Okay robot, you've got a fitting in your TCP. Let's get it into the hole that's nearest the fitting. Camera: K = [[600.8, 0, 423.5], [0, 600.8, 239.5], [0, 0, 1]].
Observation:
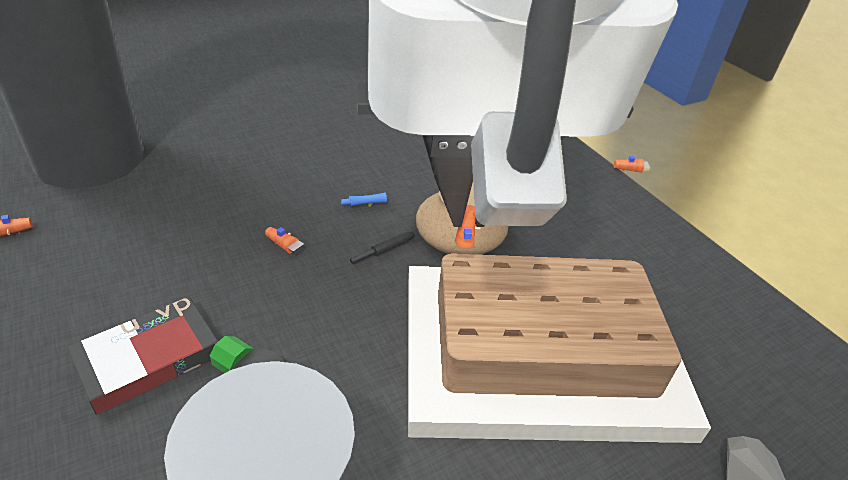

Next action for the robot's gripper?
It's lined up and straight, so guide it straight in.
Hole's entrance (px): (461, 263)
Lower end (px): (463, 248)
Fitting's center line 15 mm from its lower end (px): (466, 227)
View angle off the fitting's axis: 49 degrees
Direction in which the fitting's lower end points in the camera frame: [-0.07, 0.75, 0.65]
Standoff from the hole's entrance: 11.7 mm
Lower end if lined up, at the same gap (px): (463, 248)
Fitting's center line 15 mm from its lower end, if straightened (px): (466, 227)
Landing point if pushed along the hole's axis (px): (461, 263)
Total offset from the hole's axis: 0.1 mm
